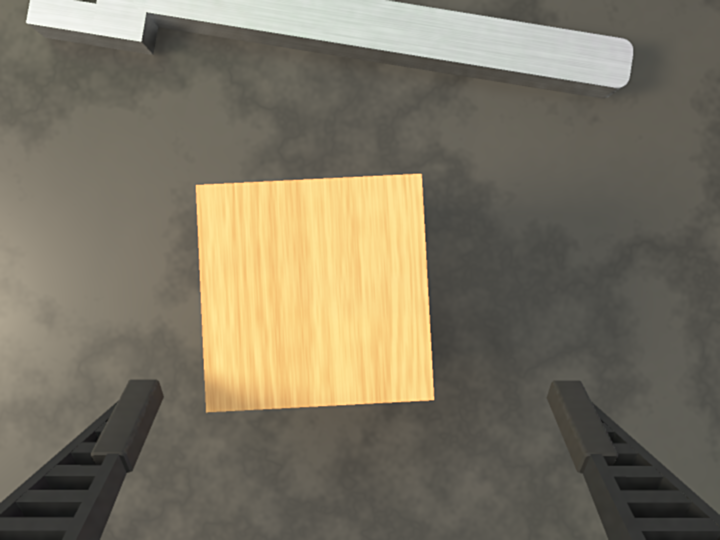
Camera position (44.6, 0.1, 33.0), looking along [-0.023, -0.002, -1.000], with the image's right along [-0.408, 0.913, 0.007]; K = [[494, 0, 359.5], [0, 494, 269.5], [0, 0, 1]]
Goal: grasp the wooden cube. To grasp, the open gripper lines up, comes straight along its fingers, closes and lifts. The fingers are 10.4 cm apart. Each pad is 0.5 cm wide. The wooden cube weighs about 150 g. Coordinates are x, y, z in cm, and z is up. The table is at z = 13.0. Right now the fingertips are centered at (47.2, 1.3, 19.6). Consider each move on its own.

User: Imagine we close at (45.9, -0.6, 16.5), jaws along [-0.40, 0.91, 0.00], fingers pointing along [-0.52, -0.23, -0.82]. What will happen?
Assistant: It's held firmly, and lifts cleanly.

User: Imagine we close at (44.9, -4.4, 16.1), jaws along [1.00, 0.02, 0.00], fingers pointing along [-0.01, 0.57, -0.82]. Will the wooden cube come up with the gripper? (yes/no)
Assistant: no

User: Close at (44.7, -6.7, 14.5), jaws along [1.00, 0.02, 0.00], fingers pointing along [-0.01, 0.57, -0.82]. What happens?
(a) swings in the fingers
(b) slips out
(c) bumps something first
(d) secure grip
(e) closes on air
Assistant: e

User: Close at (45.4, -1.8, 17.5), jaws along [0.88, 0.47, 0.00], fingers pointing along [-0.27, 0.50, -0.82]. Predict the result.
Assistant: It's held firmly, and lifts cleanly.

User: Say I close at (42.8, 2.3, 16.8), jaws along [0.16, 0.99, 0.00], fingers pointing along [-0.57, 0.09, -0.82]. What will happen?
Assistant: A finger hits the wooden cube on the way in.

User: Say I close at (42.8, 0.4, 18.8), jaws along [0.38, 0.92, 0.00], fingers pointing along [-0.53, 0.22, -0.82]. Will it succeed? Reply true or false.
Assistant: false

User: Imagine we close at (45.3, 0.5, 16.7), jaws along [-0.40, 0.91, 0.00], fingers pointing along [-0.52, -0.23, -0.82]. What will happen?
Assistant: It's held firmly, and lifts cleanly.

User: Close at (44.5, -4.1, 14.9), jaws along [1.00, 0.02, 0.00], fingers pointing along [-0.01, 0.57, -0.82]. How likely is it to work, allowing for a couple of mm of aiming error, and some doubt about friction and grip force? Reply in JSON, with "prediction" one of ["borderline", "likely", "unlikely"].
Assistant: {"prediction": "unlikely"}

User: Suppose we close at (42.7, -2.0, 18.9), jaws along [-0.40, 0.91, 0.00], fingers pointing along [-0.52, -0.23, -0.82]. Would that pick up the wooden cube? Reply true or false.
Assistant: true

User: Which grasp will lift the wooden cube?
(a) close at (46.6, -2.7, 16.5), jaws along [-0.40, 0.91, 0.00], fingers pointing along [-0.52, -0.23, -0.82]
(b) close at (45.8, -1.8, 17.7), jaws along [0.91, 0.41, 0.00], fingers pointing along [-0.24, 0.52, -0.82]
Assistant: (b)

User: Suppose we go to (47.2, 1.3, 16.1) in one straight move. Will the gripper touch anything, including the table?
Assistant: No

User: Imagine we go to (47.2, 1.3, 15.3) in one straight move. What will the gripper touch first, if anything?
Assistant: Nothing

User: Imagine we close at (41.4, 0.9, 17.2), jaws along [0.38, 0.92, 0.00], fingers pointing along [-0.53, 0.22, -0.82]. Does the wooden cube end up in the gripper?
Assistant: No.
